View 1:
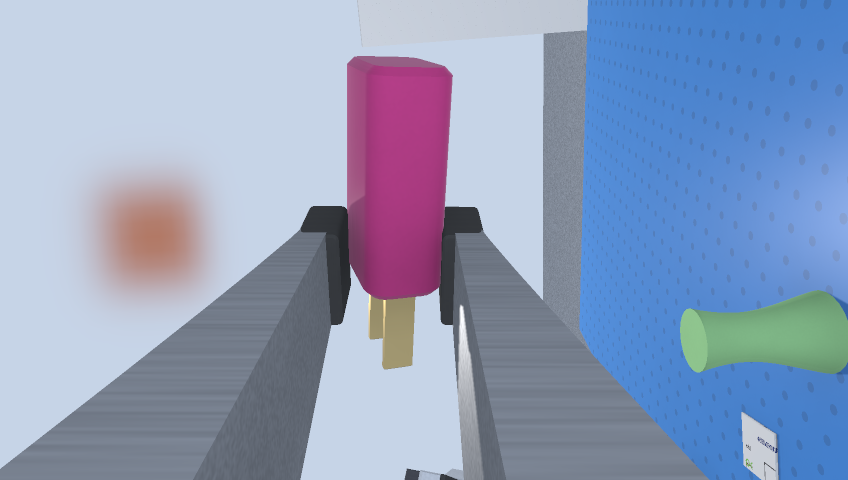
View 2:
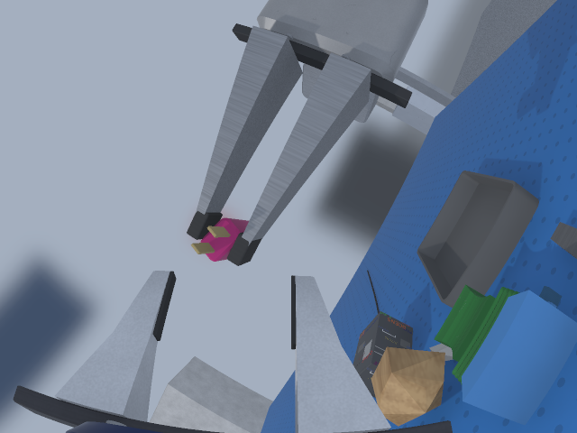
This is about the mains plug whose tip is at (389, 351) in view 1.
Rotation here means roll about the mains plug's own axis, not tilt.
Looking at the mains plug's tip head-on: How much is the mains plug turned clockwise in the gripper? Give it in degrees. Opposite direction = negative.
18
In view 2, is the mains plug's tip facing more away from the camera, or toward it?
Toward
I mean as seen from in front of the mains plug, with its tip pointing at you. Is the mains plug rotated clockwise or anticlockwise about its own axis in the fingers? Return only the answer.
Clockwise
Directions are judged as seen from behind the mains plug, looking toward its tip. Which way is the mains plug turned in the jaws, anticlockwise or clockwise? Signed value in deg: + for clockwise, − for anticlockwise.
-18
